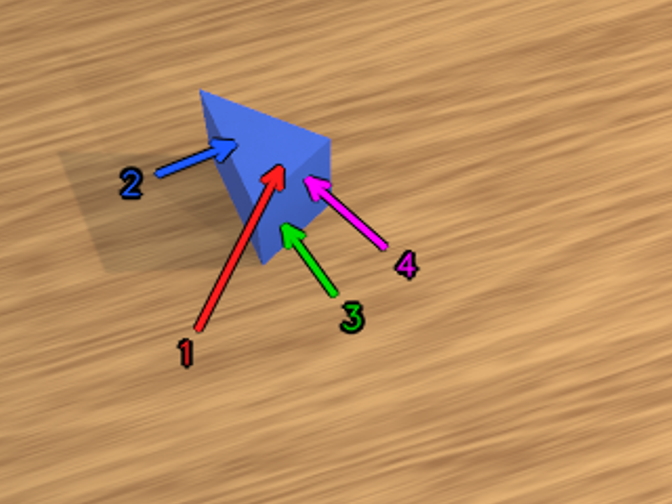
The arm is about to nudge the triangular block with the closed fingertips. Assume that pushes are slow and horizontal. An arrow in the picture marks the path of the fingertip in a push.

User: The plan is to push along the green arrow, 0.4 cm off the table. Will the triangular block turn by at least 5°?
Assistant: No.
